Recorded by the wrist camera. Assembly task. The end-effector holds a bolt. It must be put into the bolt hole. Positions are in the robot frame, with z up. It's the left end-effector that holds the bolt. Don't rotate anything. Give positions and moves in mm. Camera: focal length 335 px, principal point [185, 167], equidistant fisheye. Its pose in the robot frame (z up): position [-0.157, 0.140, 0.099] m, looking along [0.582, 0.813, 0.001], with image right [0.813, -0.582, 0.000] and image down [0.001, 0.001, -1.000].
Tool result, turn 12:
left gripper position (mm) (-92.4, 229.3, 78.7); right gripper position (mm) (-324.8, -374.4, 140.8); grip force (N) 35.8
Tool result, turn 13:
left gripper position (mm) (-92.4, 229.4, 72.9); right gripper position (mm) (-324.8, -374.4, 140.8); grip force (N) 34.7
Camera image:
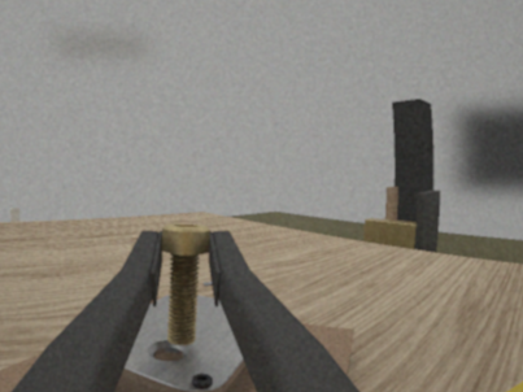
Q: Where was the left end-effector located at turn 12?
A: (-92.4, 229.3, 78.7)
